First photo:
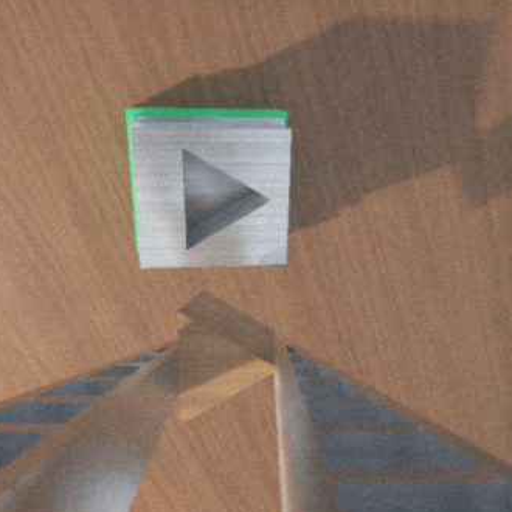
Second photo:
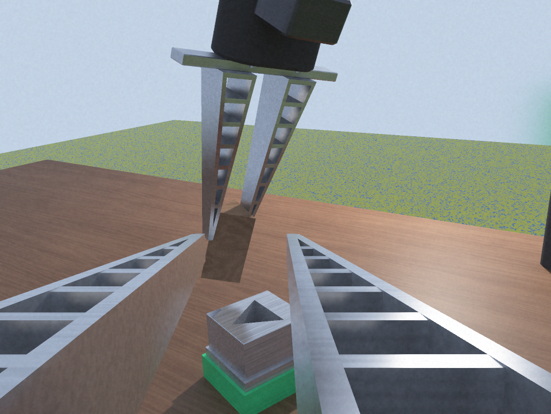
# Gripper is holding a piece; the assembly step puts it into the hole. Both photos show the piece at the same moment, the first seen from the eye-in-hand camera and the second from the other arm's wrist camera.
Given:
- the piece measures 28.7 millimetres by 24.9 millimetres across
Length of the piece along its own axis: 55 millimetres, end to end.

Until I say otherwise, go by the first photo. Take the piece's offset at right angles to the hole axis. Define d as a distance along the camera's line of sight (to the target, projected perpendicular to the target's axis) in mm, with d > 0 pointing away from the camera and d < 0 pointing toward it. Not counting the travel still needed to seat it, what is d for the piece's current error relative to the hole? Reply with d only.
42.1
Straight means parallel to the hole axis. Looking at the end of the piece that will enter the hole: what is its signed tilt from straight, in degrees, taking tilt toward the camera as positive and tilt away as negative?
-16°
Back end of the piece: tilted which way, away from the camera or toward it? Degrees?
Toward the camera, 16°
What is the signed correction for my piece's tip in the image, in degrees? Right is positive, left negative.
-5°
